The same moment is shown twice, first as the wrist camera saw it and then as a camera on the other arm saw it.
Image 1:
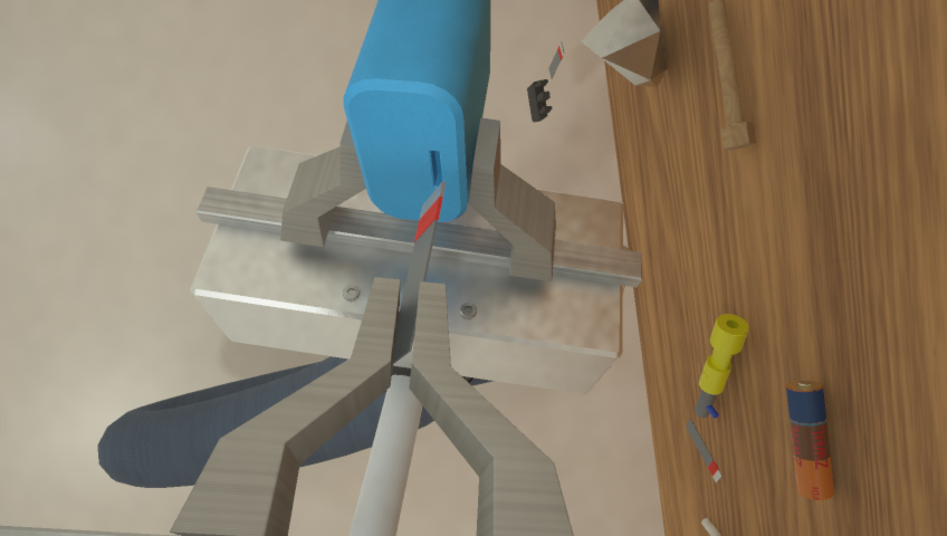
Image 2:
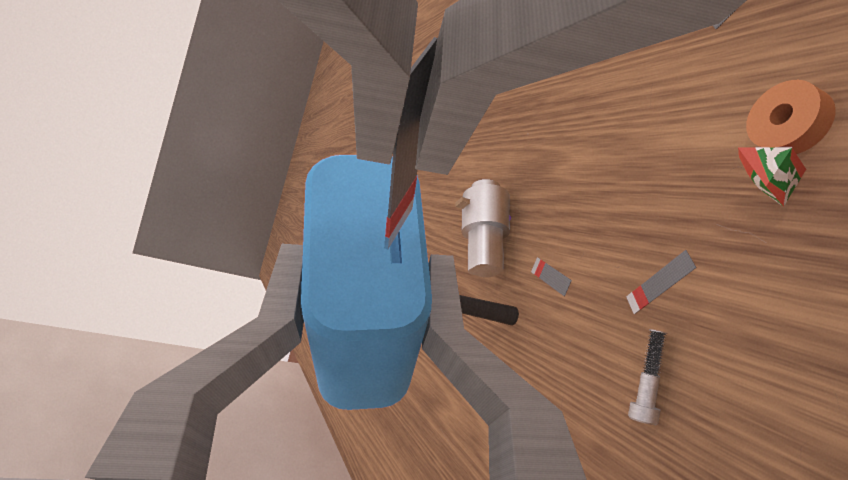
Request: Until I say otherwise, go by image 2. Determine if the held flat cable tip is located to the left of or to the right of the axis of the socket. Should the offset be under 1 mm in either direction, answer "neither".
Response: neither

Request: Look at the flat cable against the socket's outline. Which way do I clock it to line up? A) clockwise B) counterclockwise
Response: B

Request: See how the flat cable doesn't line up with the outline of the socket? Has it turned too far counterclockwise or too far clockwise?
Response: clockwise

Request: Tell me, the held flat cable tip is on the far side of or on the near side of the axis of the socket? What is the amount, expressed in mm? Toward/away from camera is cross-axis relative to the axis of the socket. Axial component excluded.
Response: near side, 1.4 mm

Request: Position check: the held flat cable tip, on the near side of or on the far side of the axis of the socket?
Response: near side

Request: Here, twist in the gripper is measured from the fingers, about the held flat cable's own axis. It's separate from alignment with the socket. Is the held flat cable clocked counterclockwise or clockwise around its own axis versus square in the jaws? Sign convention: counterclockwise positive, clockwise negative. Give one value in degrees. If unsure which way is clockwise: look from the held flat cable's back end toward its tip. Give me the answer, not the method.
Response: -21.3

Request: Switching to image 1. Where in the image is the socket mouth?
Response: (436, 170)

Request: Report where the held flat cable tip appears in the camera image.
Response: (433, 194)

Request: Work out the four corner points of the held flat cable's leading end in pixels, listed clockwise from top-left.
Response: (442, 180), (446, 182), (425, 206), (422, 205)

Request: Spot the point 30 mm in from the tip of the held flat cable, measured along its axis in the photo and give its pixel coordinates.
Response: (407, 317)

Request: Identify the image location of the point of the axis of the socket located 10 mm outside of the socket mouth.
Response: (429, 206)

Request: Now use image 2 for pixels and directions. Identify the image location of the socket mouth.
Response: (395, 237)

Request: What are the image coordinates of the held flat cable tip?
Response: (398, 228)

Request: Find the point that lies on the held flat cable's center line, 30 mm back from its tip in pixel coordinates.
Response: (412, 109)

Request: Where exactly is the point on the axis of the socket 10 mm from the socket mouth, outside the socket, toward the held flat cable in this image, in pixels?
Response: (398, 207)

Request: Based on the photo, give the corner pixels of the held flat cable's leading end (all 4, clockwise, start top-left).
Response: (408, 207), (412, 209), (387, 249), (384, 248)

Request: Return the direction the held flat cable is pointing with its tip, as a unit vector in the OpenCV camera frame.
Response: [-0.11, 0.53, 0.84]

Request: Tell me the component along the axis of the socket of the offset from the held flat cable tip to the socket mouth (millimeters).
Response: 5.5 mm

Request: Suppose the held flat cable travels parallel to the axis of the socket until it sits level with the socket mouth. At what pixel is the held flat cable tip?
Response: (396, 243)

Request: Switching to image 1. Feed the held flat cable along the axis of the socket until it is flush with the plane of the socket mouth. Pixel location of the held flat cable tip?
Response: (437, 174)
